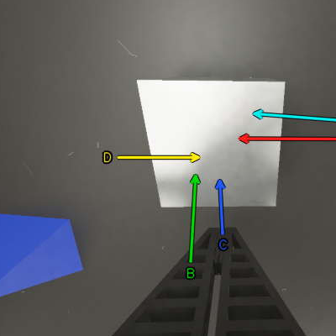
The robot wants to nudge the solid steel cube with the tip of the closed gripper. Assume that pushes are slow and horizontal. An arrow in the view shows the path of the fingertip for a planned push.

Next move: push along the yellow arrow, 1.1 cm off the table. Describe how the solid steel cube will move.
It slides, and turns counterclockwise by about 30° (seen from above).

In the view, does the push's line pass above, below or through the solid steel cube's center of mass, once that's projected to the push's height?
Below it

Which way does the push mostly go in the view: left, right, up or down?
right

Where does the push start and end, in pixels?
From [118, 157] to [198, 157]
